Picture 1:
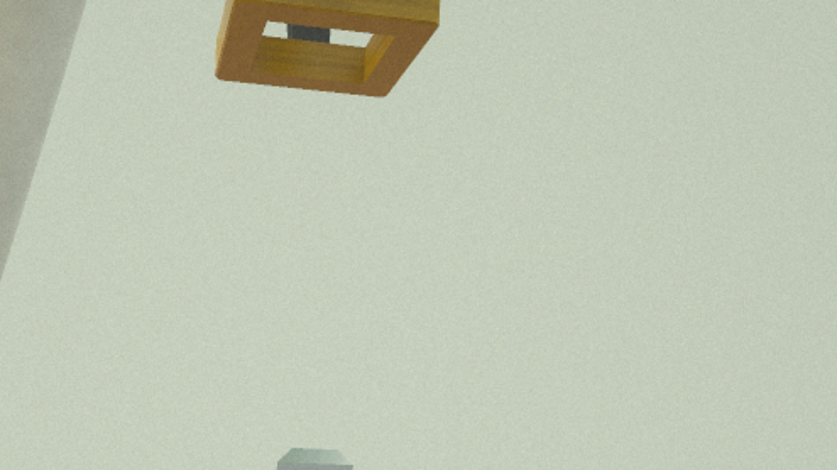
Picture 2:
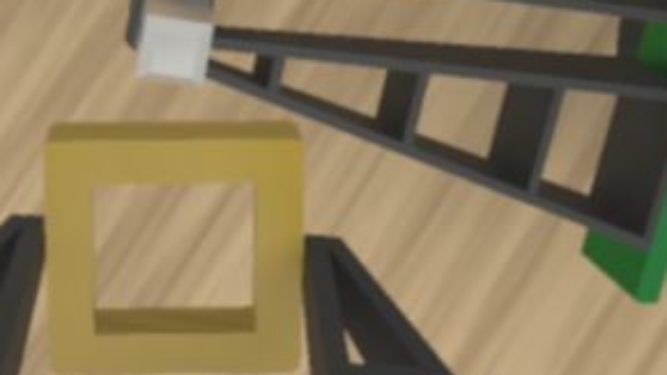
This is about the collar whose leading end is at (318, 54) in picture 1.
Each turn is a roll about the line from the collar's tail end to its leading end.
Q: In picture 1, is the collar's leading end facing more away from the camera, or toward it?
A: toward
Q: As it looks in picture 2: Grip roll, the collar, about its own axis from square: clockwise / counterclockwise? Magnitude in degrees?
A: counterclockwise, 4°
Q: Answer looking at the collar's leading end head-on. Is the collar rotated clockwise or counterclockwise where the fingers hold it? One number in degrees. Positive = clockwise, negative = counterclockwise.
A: 4
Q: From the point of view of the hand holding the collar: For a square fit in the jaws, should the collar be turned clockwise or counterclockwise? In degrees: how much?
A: clockwise, 4°
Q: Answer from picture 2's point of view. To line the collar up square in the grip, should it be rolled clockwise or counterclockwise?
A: clockwise
